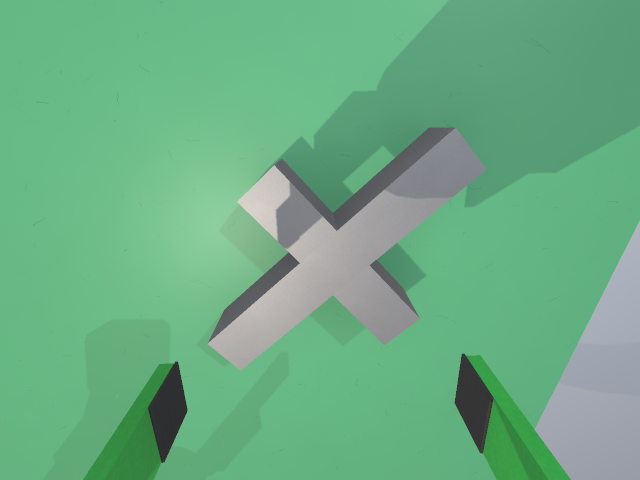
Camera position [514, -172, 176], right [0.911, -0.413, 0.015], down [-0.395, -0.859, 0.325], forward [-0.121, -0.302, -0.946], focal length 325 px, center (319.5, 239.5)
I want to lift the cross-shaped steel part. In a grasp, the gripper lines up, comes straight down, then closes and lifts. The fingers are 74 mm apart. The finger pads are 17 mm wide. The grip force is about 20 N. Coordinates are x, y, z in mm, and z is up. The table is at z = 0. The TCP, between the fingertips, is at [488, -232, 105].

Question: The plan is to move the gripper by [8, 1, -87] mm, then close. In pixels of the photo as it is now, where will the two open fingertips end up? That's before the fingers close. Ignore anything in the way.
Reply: [260, 253] and [403, 250]

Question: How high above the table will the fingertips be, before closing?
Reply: 19 mm

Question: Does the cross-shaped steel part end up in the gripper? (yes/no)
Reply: yes

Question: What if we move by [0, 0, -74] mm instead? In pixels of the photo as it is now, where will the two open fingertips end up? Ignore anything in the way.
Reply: [241, 271] and [394, 267]

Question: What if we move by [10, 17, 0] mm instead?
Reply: [179, 324] and [475, 316]

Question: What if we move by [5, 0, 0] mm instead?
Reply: [200, 379] and [476, 372]

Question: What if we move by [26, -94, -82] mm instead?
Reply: [362, 382] and [488, 379]
